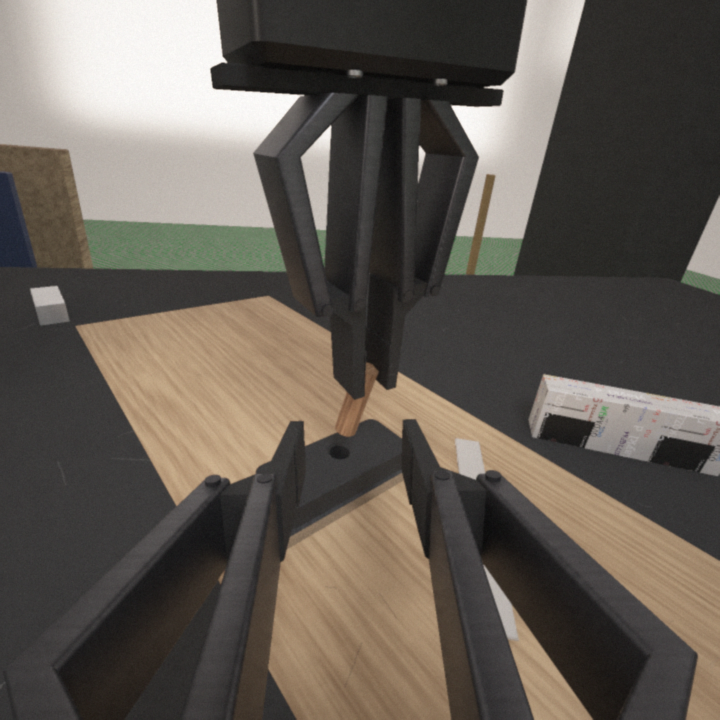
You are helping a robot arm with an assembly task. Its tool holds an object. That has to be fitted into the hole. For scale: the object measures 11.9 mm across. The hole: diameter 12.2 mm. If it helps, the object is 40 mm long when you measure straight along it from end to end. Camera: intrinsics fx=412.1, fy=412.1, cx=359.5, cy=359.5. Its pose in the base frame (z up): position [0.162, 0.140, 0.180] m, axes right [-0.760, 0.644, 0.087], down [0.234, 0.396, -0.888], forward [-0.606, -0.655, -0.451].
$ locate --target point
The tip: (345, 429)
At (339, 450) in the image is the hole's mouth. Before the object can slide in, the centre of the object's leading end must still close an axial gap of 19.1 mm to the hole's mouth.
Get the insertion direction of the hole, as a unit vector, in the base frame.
[0.00, 0.00, -1.00]

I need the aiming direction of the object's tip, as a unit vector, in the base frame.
[0.14, -0.15, -0.98]

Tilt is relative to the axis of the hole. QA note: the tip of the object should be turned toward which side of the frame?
Right

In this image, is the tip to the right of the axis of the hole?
yes

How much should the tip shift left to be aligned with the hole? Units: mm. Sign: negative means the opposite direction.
2
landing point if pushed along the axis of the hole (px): (342, 456)
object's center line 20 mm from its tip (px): (355, 400)
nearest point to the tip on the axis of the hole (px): (341, 423)

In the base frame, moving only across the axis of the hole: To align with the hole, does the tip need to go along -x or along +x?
-x

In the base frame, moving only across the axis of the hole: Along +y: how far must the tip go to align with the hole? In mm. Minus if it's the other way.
-5

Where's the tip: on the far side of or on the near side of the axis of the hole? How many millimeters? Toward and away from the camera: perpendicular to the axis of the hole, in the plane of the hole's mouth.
5 mm to the near side

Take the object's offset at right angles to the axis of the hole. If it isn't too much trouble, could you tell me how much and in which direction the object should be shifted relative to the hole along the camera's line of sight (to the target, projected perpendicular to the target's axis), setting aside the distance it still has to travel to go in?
5 mm away from the camera
